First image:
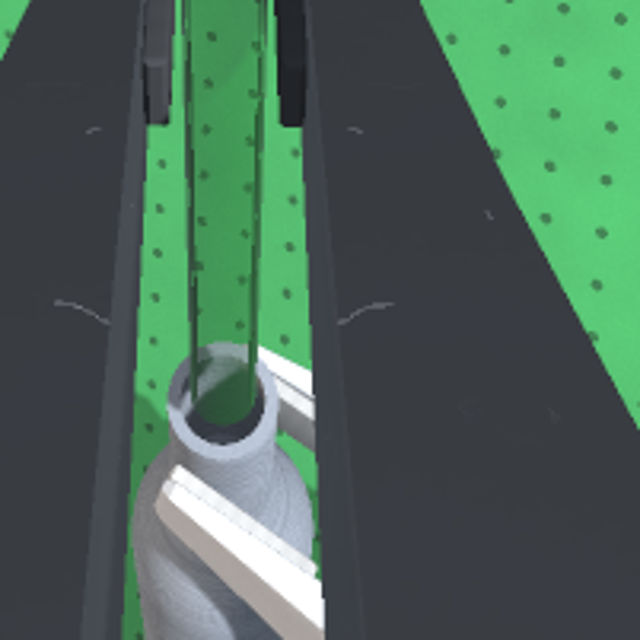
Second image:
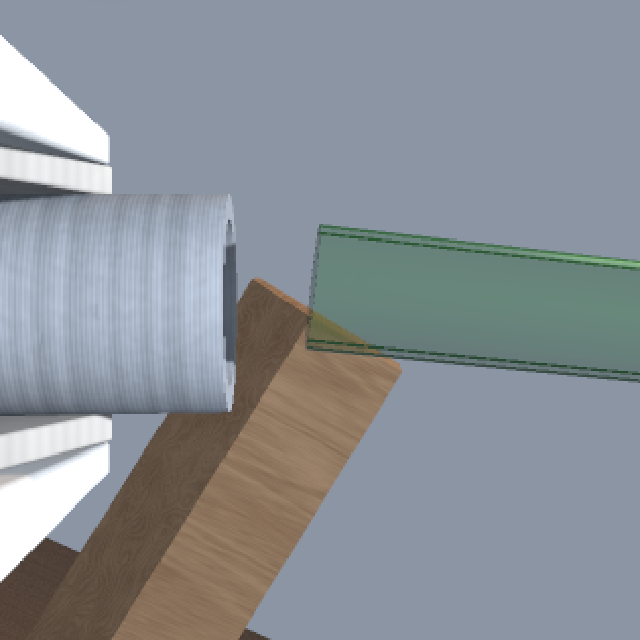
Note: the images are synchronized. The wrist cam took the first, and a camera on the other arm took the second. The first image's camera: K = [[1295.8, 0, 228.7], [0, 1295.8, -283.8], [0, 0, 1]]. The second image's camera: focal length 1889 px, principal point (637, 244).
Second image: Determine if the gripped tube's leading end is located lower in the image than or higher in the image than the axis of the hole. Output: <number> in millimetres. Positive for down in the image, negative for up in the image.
-1
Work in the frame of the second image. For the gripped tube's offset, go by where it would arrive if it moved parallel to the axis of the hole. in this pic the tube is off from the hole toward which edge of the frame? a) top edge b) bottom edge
a
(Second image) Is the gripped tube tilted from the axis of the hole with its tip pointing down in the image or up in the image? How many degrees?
Up, 7°
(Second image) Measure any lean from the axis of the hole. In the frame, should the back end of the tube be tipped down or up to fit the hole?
up
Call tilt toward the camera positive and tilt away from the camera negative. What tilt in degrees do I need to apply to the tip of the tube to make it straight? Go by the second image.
-4°
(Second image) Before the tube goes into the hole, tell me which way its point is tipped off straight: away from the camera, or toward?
Toward
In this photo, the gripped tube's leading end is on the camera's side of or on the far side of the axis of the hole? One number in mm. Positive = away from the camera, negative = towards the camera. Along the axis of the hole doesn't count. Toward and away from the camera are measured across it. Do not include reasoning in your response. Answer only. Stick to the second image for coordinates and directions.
-1
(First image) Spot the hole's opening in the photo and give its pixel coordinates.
(222, 399)
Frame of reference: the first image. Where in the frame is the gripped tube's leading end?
(223, 391)
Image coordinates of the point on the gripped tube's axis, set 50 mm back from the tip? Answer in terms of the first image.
(224, 160)
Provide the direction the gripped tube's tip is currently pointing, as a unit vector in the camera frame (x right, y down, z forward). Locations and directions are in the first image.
[0.00, 0.83, 0.56]
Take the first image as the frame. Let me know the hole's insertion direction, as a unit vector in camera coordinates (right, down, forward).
[0.00, 0.75, 0.66]
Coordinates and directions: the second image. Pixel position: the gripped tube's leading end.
(312, 286)
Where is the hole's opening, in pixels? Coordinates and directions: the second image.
(229, 302)
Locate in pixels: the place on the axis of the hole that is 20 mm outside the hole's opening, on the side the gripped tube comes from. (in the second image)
(503, 300)
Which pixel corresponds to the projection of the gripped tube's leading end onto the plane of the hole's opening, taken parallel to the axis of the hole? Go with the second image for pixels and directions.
(228, 287)
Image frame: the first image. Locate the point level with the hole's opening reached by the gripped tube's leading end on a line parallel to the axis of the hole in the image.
(223, 408)
